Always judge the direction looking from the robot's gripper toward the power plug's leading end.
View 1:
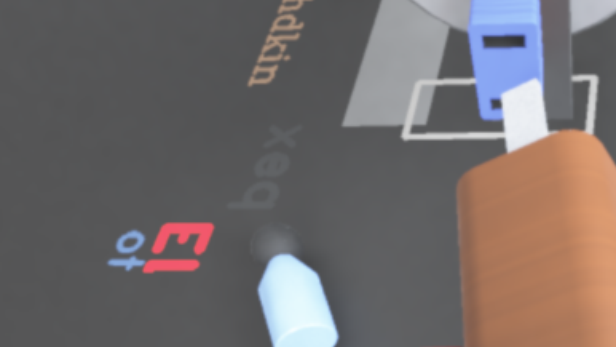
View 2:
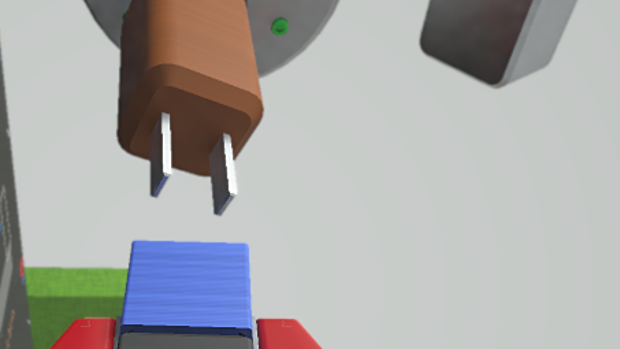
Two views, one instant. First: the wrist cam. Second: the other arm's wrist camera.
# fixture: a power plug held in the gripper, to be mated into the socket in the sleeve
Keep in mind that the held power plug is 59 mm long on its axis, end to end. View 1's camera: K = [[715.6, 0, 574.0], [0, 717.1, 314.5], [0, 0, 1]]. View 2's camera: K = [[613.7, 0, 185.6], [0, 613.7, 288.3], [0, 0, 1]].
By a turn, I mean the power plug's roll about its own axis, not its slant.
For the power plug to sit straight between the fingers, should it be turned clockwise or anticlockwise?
Clockwise
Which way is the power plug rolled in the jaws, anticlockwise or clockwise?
Anticlockwise
